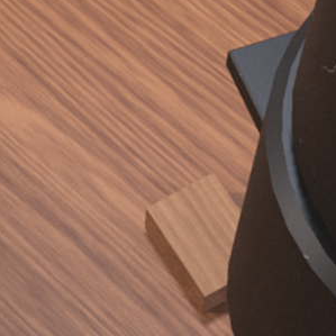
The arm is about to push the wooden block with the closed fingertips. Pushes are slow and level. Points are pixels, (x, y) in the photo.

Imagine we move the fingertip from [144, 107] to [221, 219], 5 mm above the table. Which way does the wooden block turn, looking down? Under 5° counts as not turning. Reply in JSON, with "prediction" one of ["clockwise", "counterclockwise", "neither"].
{"prediction": "clockwise"}
